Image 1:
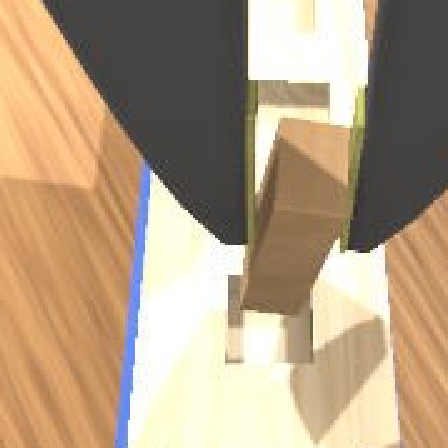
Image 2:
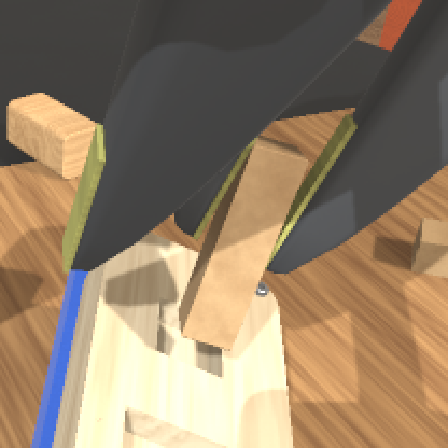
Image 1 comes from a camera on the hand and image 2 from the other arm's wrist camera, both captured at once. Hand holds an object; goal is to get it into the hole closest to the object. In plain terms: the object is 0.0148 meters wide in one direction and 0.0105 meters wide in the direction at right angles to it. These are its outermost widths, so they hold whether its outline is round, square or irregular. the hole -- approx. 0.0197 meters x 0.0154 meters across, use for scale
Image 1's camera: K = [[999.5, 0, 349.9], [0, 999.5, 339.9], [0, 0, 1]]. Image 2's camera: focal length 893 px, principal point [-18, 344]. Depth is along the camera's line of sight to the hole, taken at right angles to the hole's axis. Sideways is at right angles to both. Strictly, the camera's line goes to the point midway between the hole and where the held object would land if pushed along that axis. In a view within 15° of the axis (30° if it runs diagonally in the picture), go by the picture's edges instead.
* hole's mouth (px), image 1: [269, 318]
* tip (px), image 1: [271, 275]
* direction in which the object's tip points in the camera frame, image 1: [-0.22, 0.33, 0.92]
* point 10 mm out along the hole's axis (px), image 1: [270, 284]
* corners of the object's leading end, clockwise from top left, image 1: [245, 234], [302, 241], [297, 317], [238, 310]
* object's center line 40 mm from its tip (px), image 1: [314, 166]
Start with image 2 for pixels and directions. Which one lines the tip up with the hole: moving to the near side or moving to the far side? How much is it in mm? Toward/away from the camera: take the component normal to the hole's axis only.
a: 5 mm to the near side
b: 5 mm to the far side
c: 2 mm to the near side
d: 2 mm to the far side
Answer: b
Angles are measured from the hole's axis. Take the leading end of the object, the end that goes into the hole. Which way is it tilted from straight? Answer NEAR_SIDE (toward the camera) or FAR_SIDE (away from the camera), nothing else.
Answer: NEAR_SIDE
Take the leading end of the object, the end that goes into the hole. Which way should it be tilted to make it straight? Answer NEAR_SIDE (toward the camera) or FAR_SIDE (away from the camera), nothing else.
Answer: FAR_SIDE
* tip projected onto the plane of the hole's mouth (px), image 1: [270, 295]
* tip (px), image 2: [203, 330]
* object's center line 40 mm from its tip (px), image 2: [275, 146]
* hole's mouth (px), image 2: [190, 336]
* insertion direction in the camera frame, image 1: [-0.08, 0.57, 0.82]
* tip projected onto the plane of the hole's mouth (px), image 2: [189, 350]
